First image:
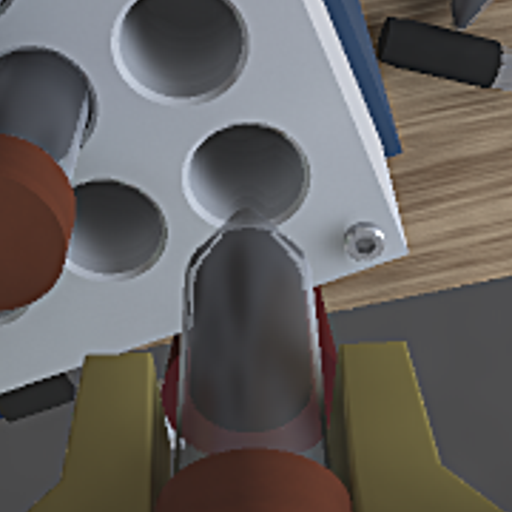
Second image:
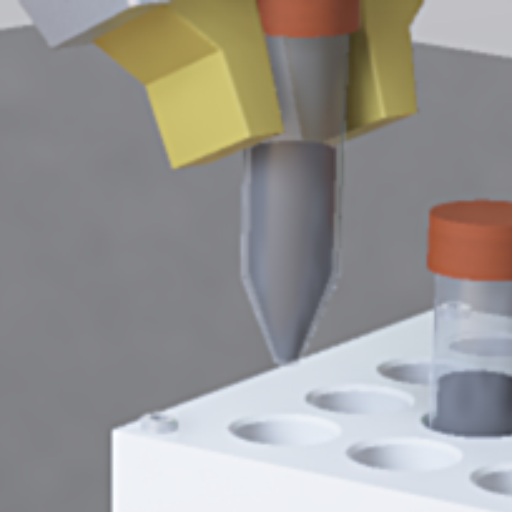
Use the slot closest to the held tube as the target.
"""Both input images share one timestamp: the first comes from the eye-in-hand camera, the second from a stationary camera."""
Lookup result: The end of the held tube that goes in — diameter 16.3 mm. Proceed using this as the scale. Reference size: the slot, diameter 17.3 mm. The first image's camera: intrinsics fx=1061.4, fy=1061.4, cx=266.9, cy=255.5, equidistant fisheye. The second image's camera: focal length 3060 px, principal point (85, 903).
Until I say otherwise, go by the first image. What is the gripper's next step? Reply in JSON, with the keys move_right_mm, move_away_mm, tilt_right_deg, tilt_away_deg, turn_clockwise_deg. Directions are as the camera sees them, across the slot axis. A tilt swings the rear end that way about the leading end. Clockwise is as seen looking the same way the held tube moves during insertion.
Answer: {"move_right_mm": 0.0, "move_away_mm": 0.2, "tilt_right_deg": 0, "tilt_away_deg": 0, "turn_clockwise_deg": 0}
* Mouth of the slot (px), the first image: (246, 179)
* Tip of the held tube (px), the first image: (247, 219)
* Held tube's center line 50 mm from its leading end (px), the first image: (253, 484)
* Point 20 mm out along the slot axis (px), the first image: (247, 255)
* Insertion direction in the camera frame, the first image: [-0.03, -0.57, 0.82]
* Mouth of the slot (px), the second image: (284, 429)
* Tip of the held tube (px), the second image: (287, 362)
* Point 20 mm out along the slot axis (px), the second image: (288, 311)
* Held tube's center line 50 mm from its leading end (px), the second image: (296, 55)
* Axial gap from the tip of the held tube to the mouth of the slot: 11.4 mm
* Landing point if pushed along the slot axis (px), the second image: (285, 429)
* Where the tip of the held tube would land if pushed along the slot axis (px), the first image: (246, 178)
